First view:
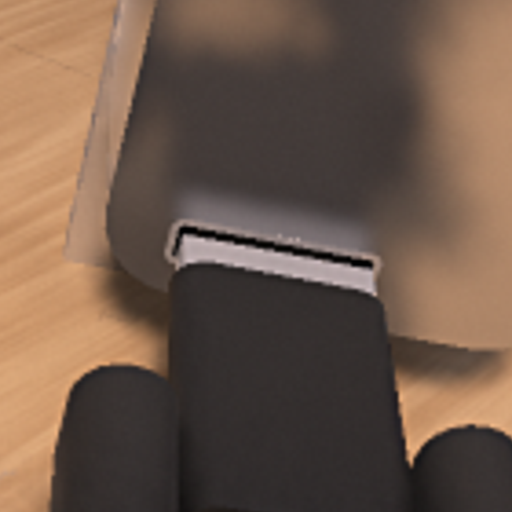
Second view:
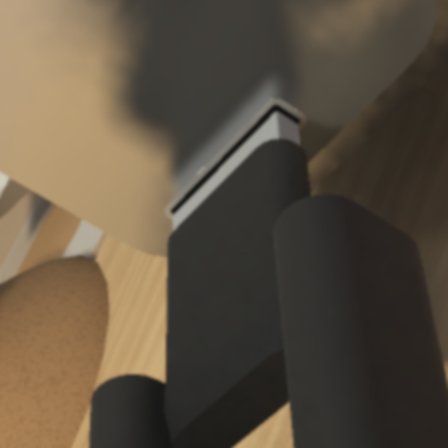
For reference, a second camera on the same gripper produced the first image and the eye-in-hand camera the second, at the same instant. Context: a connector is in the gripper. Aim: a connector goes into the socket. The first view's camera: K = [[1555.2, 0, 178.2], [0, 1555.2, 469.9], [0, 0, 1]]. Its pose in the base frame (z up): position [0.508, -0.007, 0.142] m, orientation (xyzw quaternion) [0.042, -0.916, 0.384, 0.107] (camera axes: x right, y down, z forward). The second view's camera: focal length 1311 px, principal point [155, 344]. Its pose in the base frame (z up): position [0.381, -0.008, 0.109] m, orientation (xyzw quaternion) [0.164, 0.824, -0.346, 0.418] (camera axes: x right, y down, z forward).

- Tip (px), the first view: [274, 264]
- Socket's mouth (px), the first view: [273, 258]
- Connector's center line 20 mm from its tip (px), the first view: [282, 372]
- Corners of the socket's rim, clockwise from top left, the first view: [180, 224], [375, 261], [363, 292], [170, 256]
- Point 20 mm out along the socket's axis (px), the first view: [282, 365]
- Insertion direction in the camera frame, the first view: [-0.01, -0.70, 0.71]
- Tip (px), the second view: [234, 171]
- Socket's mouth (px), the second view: [233, 167]
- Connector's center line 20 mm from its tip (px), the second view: [237, 263]
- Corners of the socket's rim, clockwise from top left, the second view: [275, 102], [302, 120], [194, 227], [168, 211]
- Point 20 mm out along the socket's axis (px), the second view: [236, 257]
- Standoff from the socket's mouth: 1.1 mm
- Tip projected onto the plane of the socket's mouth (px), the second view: [233, 167]
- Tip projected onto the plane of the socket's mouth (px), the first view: [274, 259]

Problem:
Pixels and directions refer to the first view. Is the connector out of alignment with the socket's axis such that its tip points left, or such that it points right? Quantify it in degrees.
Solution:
0 deg

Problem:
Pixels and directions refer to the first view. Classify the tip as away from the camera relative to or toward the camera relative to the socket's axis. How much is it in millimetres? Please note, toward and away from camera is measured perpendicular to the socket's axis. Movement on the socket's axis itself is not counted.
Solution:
0.1 mm away

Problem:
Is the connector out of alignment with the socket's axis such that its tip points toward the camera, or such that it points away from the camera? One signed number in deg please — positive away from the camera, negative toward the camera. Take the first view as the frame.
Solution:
0

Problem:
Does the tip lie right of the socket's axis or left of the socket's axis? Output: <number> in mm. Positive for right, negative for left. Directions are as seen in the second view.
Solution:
0.1
